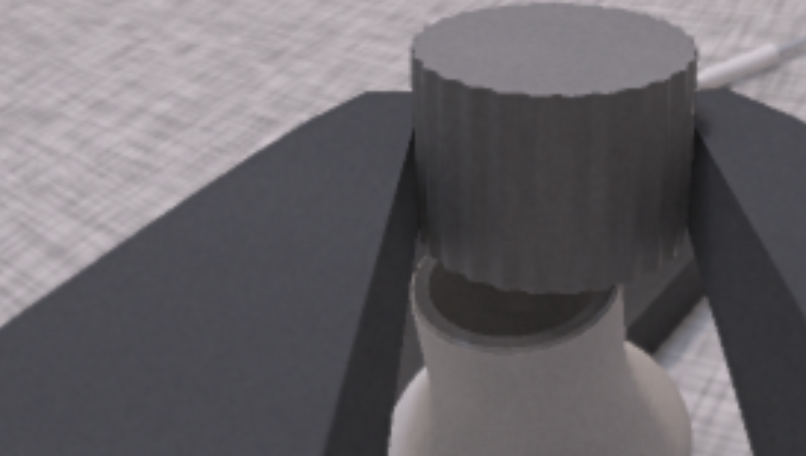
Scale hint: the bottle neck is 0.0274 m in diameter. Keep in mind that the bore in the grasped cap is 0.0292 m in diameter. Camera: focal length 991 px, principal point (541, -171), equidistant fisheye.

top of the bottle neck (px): (514, 277)
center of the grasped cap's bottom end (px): (551, 222)
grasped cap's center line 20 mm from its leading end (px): (553, 75)
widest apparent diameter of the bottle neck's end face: 203 px
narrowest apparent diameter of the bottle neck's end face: 129 px
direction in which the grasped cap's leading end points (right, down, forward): [-0.01, 0.99, 0.11]
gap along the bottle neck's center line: 8.2 mm
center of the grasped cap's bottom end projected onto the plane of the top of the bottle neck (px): (557, 270)
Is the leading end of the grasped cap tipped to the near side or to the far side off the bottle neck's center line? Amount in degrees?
near side, 9°
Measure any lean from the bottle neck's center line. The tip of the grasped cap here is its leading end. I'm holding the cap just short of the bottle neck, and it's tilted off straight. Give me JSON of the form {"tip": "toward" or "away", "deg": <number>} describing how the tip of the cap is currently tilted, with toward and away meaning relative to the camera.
{"tip": "toward", "deg": 9}
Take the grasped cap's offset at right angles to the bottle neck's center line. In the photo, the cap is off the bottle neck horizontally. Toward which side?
The right side
